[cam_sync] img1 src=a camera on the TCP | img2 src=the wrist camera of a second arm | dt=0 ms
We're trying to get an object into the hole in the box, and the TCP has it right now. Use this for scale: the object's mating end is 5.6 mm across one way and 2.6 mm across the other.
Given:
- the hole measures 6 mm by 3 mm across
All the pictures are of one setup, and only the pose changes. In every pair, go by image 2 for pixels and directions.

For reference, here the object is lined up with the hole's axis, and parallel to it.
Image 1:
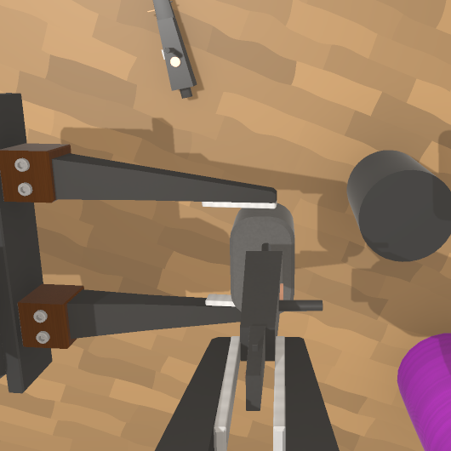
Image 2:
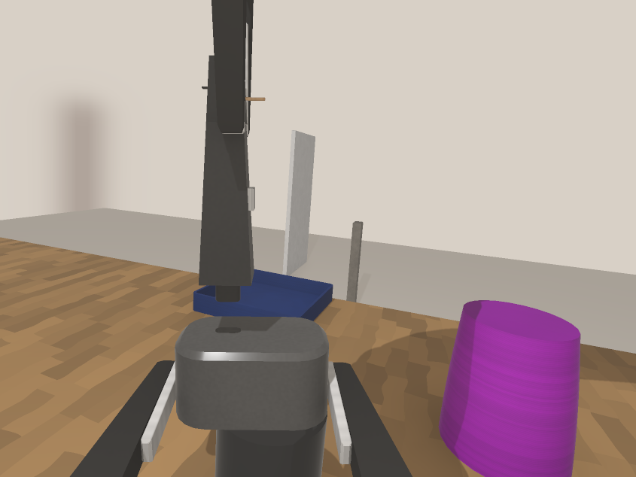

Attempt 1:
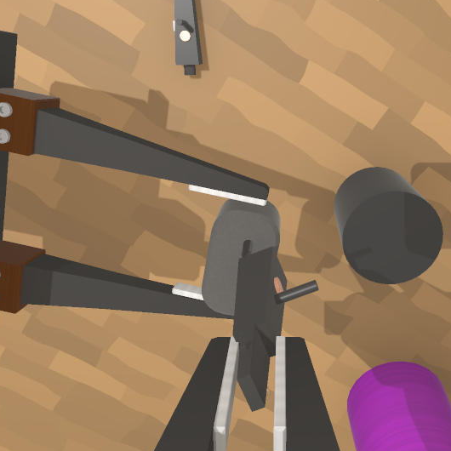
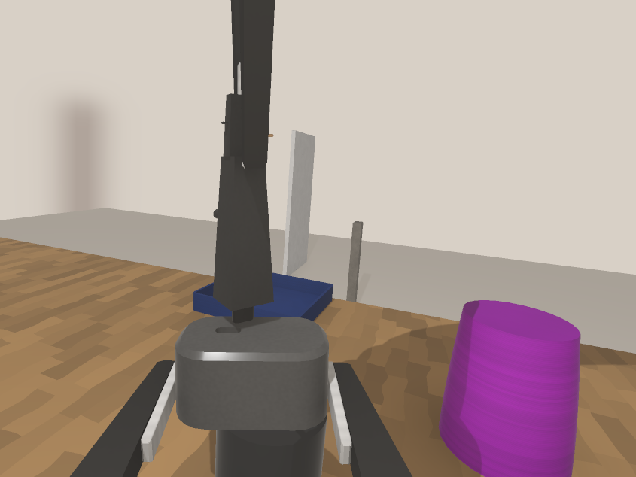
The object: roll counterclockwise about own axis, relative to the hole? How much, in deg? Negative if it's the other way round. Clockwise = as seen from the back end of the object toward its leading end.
+32

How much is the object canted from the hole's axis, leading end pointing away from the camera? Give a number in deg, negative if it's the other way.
0

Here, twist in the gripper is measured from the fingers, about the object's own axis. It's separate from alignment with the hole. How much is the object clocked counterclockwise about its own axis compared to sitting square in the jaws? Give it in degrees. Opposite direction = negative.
+21
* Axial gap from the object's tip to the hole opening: 0.2 mm

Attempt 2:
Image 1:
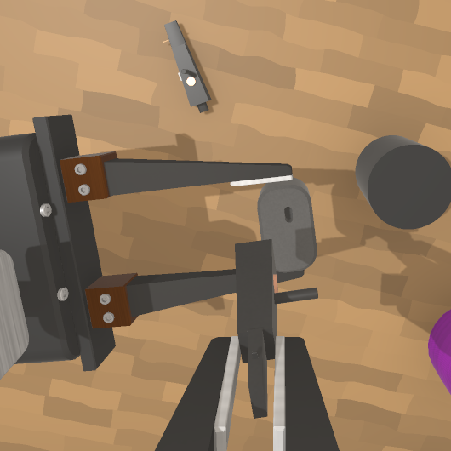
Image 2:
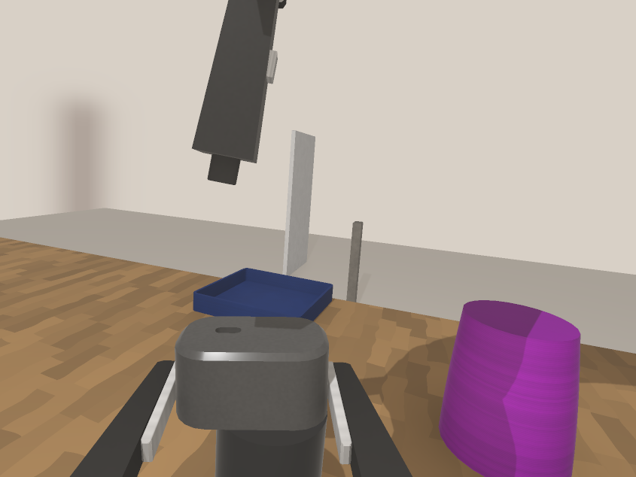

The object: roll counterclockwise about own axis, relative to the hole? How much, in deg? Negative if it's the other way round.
-1

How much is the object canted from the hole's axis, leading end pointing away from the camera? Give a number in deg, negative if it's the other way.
-2

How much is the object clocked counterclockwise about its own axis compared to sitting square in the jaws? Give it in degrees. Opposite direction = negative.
+6
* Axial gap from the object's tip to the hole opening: 34.1 mm

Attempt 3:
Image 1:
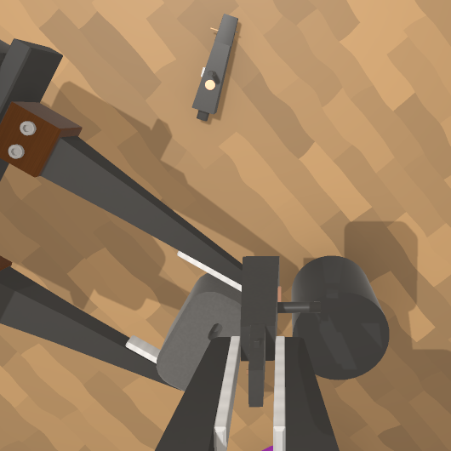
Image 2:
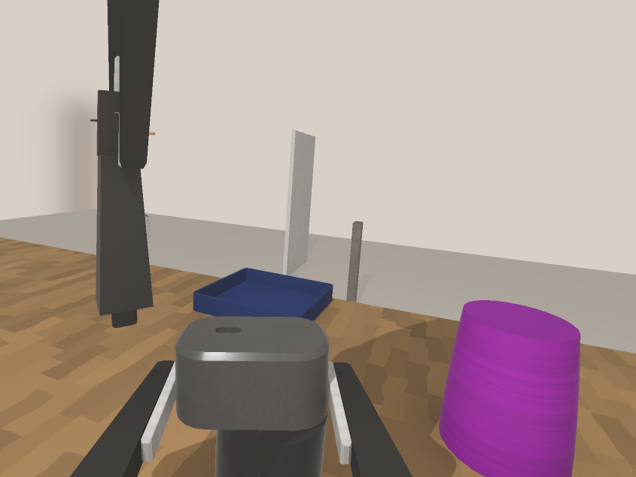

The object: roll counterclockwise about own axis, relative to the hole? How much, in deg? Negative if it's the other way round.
+30

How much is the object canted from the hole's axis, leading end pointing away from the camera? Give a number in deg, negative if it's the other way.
0

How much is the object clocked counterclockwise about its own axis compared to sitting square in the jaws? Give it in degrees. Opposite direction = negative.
0
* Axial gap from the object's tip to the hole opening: 0.2 mm

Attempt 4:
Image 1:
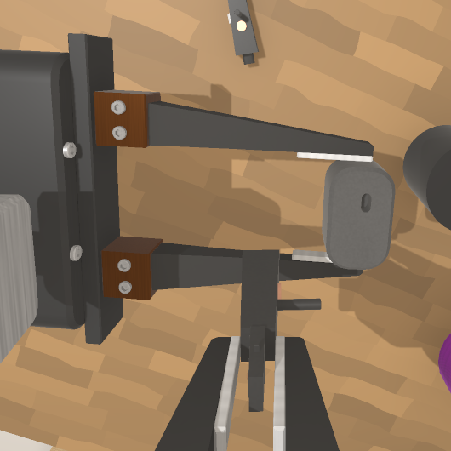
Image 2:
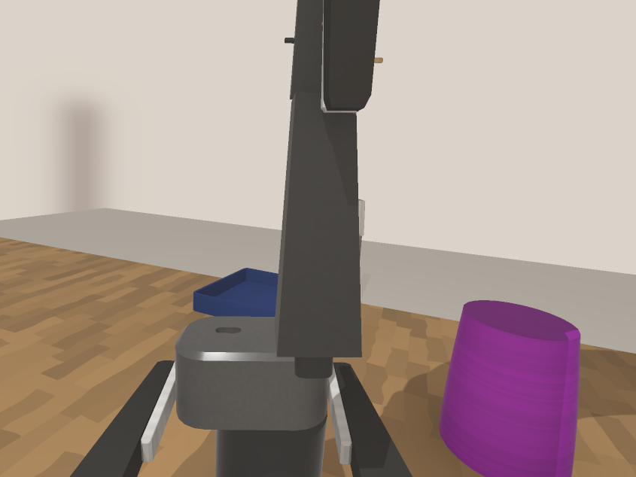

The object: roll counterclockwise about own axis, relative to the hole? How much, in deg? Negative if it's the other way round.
+2

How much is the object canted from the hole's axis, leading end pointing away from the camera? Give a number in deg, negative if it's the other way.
-2

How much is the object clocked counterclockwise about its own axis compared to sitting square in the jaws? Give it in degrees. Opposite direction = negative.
0
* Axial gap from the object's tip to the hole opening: 7.9 mm
